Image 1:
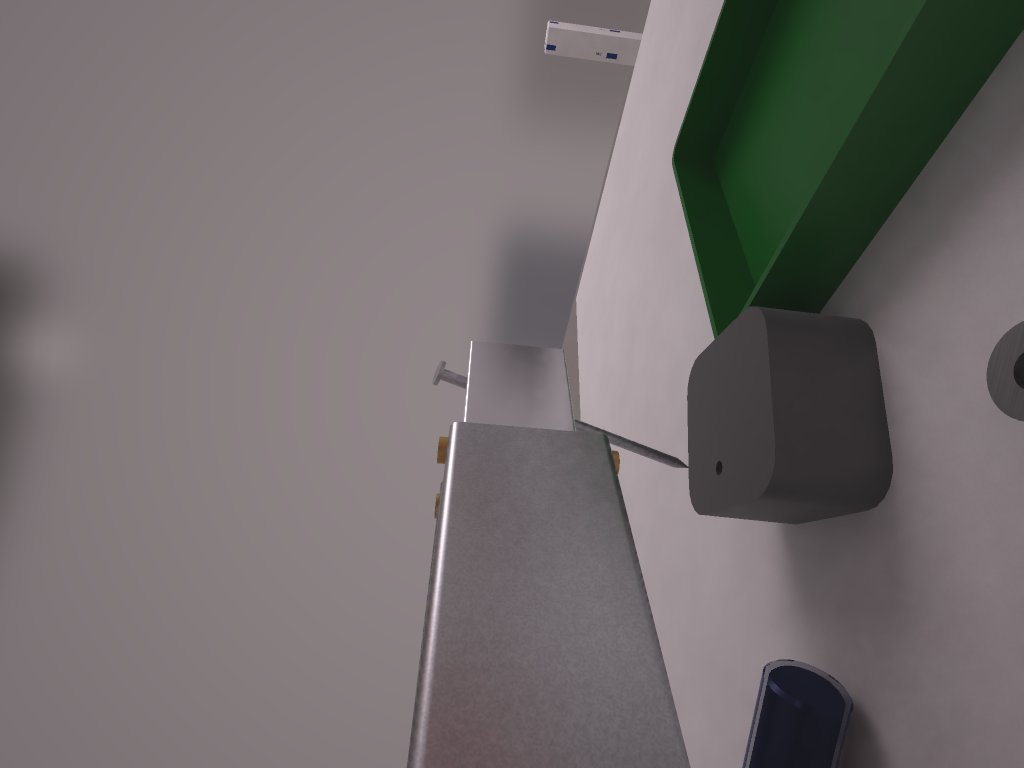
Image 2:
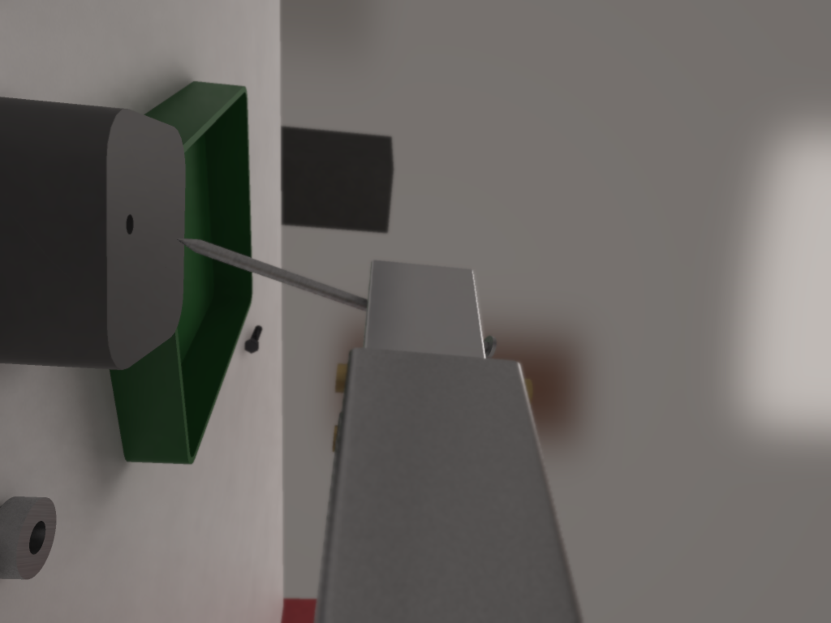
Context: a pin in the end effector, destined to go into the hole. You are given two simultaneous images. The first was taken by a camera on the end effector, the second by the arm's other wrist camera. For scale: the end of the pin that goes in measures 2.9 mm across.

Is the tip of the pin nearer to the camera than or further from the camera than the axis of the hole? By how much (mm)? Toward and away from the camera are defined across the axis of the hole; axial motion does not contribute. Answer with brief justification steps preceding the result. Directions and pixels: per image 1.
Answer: Image 1: tip at (688, 467), hole at (719, 468)
Image 2: tip at (177, 238), hole at (129, 224)
Let g be the gap along the axis, d the offset away from image 1's camera, and s the offset downward in image 1
s ≈ 0.8 mm
In image 1 it looks 8.2 mm out along the axis: 0.92 g + 0.4 d = 8.2
In image 2 it looks 2.2 mm across the axis (down is positive): -0.98 d - 0.18 s = 2.2
Solving: g = 10.0 mm, d = -2.4 mm
Answer: nearer, 2.4 mm

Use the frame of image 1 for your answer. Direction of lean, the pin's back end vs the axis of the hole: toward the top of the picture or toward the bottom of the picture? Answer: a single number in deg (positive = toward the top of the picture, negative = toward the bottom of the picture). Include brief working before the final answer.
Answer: Tip at (688, 467)
50 mm back along its center line: (529, 407)
If it were straight, that would be at (511, 448)
The difference has a component of 41.6 px toward the top of the picture
At about 3.75 px/mm, that's 41.6 / 3.75 = 11.1 mm
Its back end leans asin(11.1 / 50) = 13° that way, so its tip points toward the bottom of the picture
Answer: +13

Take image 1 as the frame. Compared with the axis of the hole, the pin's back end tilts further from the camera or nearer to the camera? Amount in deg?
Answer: nearer, 15°
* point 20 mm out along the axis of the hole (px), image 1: (650, 460)
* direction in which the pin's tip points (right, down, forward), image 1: [0.90, 0.35, 0.27]
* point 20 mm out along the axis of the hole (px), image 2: (228, 232)
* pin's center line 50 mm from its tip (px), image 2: (395, 315)
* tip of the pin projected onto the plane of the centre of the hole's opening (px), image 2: (127, 235)
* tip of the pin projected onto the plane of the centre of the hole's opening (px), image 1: (722, 471)

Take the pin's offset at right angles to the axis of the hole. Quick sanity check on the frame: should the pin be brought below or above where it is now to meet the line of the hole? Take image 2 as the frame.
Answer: Above
